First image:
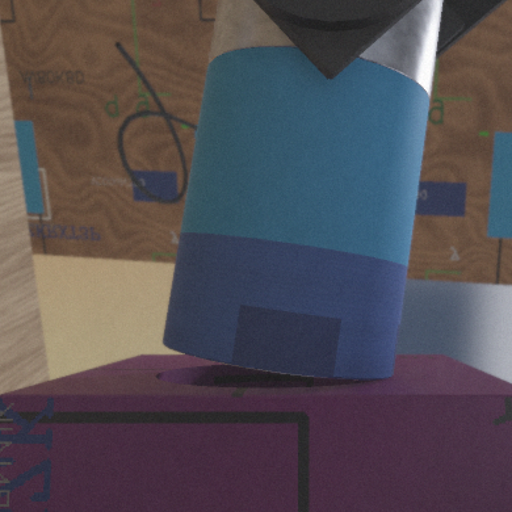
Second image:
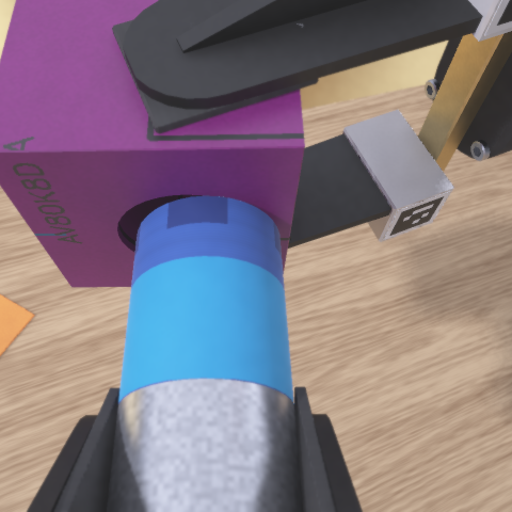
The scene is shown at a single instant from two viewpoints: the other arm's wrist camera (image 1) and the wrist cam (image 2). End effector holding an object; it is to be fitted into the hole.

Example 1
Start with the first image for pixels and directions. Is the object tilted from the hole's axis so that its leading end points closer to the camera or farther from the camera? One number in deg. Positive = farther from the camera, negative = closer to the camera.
+1
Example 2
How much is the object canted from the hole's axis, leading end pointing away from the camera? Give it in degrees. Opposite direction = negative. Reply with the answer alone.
+1
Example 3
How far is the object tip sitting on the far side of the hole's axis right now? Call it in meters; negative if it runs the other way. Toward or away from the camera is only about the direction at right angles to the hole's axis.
-0.003
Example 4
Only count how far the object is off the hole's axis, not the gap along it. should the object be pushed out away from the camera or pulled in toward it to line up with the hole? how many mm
pushed out away from the camera, 3 mm
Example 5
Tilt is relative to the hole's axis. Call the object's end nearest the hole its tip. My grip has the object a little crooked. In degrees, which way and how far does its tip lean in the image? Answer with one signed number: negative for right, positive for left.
8°
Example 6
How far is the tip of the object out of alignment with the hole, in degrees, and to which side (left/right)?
8 degrees, left
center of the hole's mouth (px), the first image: (274, 373)
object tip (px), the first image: (278, 359)
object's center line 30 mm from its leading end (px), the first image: (316, 103)
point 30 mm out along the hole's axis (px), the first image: (275, 123)
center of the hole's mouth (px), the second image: (191, 235)
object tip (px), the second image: (208, 241)
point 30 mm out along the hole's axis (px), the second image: (186, 399)
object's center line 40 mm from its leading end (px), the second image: (206, 472)
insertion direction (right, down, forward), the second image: [-0.01, -0.89, 0.46]
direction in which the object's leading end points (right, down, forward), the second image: [-0.01, -0.81, 0.58]
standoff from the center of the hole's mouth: 0.002 m
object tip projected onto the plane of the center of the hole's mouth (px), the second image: (208, 232)
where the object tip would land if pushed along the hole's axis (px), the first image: (278, 376)
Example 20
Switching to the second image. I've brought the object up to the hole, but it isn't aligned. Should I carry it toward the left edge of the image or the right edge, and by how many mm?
The left edge, 3 mm
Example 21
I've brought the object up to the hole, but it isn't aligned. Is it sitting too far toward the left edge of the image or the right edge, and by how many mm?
The right edge, 3 mm
